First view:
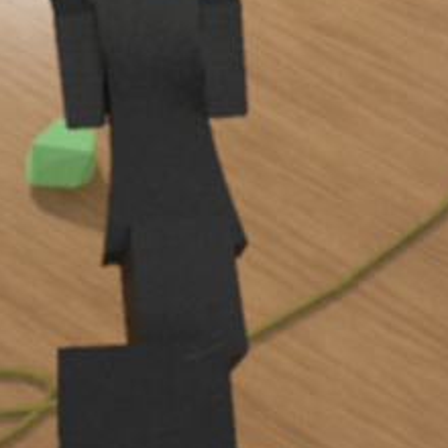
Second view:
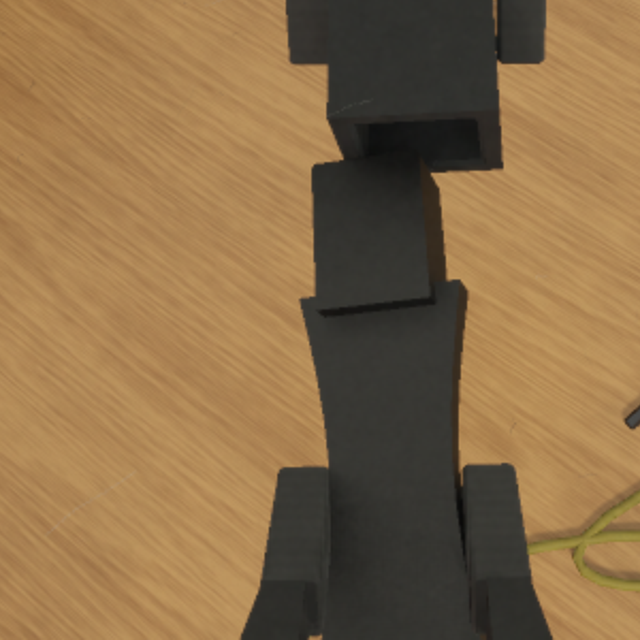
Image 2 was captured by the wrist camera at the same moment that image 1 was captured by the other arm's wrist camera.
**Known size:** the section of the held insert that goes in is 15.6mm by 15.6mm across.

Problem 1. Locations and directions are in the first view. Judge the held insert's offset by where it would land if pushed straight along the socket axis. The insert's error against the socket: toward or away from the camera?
Away

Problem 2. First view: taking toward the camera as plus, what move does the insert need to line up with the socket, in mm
+9.5 mm

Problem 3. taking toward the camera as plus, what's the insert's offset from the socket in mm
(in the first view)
-9.5 mm

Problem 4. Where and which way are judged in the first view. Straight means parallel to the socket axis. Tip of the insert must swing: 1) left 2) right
1

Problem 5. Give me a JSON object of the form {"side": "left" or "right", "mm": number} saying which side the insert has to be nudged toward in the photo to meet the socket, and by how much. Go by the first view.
{"side": "left", "mm": 6.7}
